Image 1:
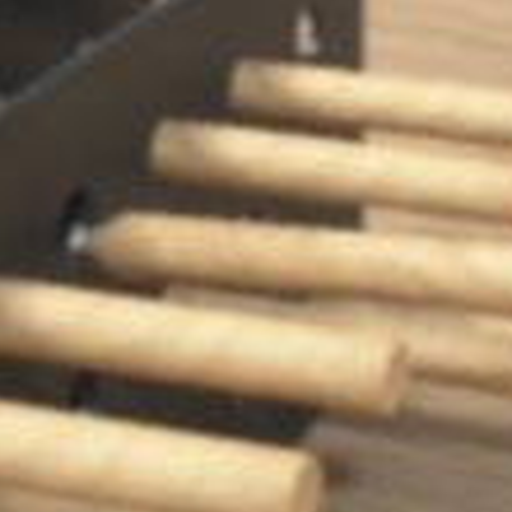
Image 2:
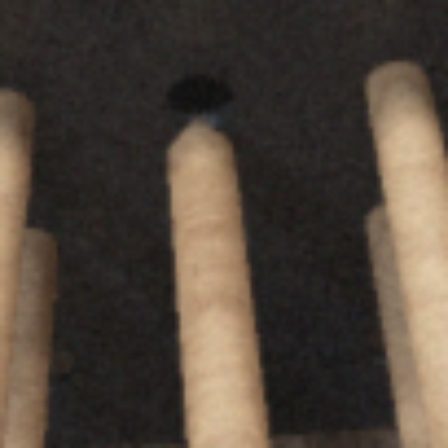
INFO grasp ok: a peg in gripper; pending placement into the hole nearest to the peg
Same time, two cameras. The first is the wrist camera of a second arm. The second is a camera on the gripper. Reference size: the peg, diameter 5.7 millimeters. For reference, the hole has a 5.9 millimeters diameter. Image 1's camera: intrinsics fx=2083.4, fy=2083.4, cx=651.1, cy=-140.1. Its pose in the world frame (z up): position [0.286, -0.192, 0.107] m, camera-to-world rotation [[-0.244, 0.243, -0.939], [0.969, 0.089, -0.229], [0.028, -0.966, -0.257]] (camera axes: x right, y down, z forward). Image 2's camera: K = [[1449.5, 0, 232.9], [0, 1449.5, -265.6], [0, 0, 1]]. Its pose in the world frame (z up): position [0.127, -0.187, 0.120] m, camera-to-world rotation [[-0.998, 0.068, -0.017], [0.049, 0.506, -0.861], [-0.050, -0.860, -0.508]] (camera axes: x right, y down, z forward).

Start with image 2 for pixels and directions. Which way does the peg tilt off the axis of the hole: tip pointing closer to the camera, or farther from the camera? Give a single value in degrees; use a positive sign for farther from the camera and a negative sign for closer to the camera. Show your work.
If it were straight, the peg would be seen about 46° from end-on
It's seen about 44° from end-on
Its rear end leans 46 - 44 = 2° closer to the camera, so its tip points farther from the camera
Final answer: 2
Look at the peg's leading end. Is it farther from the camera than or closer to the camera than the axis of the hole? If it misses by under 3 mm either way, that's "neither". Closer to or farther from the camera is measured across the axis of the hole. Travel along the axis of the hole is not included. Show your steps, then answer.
Image 2: tip at (198, 127), hole at (200, 103)
Image 1: tip at (89, 243), hole at (76, 223)
Let g be the gap along the axis, d the offset away from image 2's camera, and s the offset to the right in image 2
s ≈ -0.3 mm
In image 2 it looks 2.1 mm out along the axis: 0.7 g + 0.71 d = 2.1
In image 1 it looks 1.5 mm across the axis (down is positive): 0.9 d - 0.43 s = 1.5
Solving: g = 1.5 mm, d = 1.5 mm
Final answer: neither
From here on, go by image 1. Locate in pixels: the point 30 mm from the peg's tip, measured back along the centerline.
(407, 271)
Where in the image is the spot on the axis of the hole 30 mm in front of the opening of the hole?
(389, 268)
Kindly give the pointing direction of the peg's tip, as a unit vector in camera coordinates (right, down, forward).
[-0.98, -0.05, 0.20]
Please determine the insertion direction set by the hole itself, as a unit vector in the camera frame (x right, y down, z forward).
[-0.97, -0.09, 0.23]
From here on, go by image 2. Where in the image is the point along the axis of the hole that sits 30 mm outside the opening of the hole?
(213, 406)
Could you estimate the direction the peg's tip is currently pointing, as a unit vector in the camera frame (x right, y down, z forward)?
[-0.09, -0.47, 0.88]
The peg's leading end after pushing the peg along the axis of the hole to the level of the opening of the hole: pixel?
(197, 116)
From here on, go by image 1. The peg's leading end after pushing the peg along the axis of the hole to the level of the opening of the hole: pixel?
(75, 241)
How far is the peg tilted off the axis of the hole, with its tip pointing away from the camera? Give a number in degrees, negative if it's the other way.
-1
